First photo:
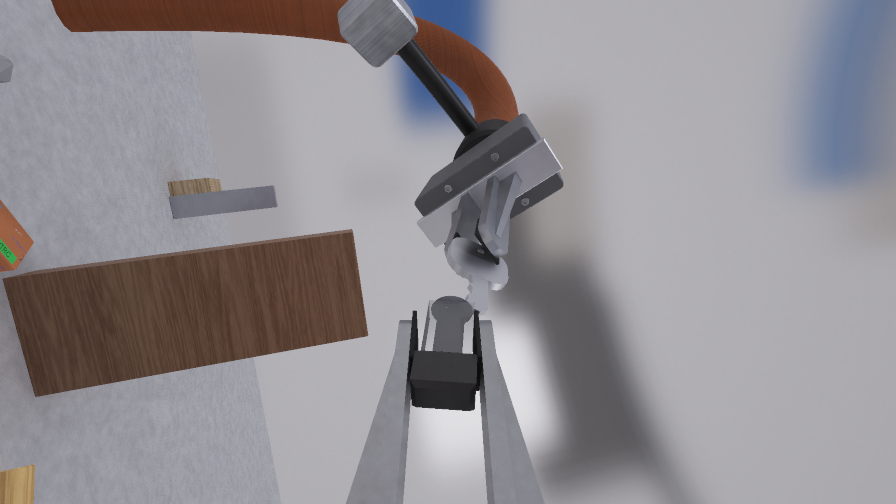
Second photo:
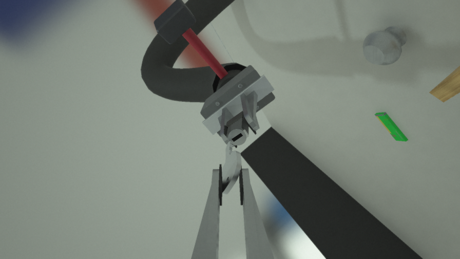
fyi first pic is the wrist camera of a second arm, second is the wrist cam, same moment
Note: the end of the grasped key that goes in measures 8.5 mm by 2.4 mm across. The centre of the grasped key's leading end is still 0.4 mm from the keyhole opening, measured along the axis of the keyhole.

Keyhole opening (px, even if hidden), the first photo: (451, 311)
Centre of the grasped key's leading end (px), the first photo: (475, 312)
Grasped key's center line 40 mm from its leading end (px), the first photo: (478, 256)
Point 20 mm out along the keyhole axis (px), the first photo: (455, 274)
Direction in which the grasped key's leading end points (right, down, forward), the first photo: [-0.08, 0.48, -0.87]
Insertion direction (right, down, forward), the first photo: [-0.08, 0.59, -0.80]
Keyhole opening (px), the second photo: (237, 137)
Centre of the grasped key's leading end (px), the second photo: (229, 143)
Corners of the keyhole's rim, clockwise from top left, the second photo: (231, 139), (240, 132), (243, 135), (233, 141)
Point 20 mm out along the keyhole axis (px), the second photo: (236, 149)
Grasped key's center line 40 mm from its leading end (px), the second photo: (229, 177)
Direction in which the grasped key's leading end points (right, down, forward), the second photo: [-0.01, -0.50, 0.86]
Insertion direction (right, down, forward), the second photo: [0.07, -0.41, 0.91]
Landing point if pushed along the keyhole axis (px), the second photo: (229, 143)
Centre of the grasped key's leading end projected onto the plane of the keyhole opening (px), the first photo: (475, 313)
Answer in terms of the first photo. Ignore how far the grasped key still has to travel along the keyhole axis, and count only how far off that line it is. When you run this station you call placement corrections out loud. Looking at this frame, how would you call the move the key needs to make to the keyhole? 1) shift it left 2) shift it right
1
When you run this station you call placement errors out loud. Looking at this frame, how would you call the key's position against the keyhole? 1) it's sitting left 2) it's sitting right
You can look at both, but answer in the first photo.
2
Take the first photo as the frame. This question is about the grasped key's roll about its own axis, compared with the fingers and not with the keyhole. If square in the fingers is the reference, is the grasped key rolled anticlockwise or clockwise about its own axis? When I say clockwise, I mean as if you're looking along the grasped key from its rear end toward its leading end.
Clockwise
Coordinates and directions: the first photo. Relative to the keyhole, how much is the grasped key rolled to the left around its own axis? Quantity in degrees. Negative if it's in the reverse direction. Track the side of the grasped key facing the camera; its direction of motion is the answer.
-25
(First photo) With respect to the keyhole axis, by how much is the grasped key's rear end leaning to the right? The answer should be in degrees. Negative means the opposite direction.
0
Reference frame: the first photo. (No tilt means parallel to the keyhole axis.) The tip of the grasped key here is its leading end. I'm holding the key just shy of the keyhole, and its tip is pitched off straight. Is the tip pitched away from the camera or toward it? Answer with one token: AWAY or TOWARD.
TOWARD
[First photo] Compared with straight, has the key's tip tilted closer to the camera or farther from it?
Closer to the camera.
